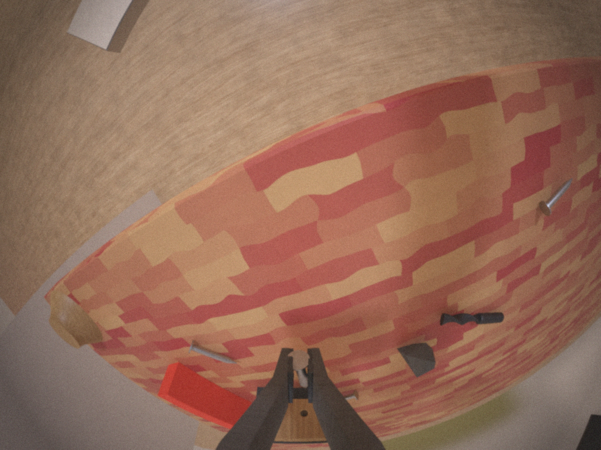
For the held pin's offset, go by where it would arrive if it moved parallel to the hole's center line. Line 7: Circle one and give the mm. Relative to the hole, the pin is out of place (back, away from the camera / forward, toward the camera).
Forward, toward the camera, 4.8 mm

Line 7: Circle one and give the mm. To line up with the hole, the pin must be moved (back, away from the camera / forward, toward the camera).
Back, away from the camera, 4.8 mm

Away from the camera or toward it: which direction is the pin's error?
Toward the camera.

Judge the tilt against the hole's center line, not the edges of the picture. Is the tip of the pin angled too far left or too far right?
Too far right

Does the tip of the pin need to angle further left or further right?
Further left

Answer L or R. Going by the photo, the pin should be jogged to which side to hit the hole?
L

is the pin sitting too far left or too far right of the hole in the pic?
too far right

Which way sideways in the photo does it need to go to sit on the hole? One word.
left
